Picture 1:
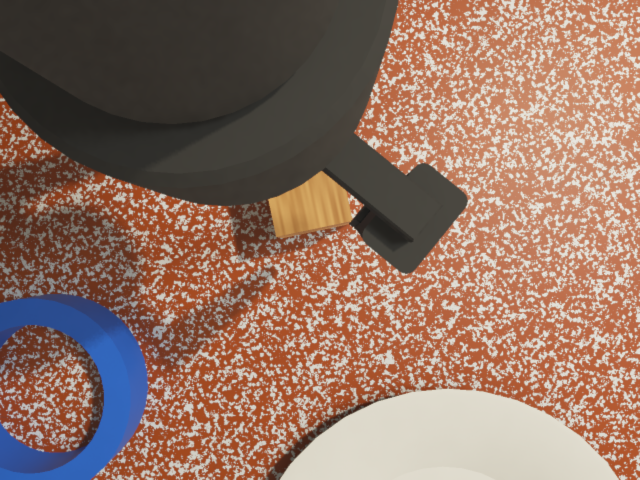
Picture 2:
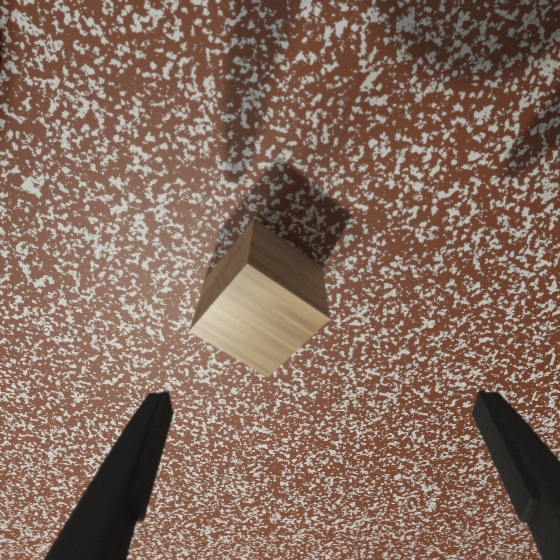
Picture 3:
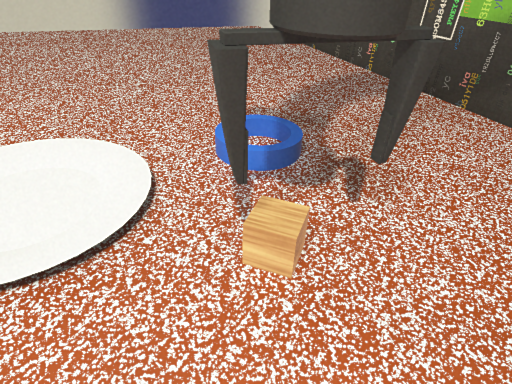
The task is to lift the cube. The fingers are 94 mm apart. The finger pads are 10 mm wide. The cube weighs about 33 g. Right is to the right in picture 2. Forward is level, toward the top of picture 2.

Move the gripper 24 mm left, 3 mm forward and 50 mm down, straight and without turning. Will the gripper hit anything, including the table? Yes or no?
No
